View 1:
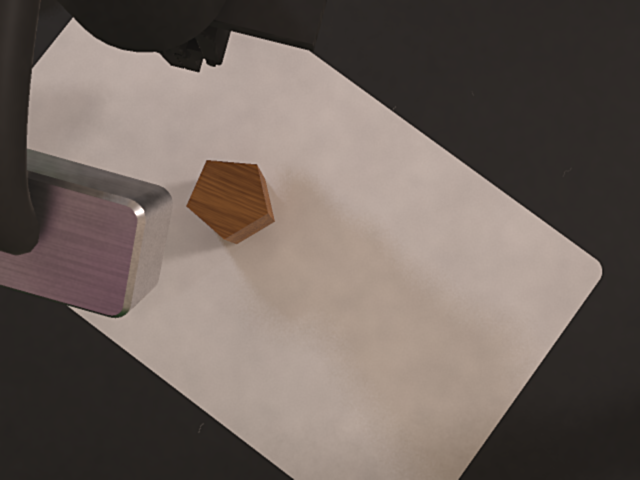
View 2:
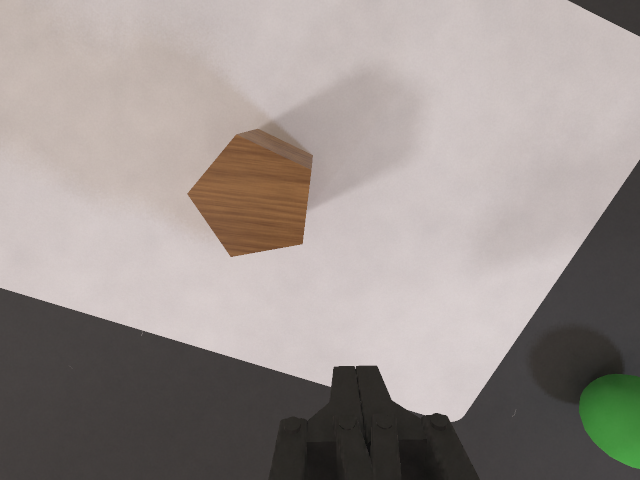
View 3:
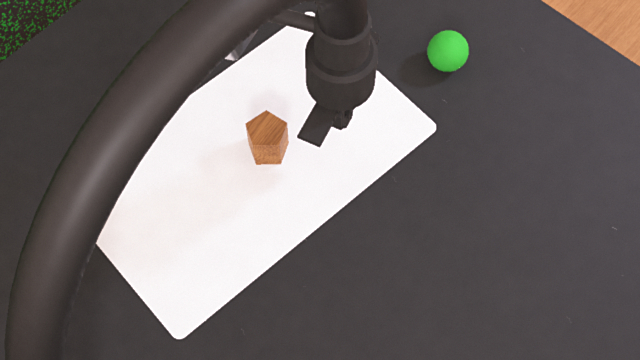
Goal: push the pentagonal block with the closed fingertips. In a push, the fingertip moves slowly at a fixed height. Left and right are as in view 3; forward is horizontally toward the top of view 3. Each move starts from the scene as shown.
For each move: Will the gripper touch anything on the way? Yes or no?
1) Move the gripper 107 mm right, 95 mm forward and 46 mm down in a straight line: Yes
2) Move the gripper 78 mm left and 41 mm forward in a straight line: No
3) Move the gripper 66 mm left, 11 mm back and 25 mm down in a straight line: Yes
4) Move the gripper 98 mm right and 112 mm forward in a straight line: No
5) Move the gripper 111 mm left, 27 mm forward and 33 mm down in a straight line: Yes
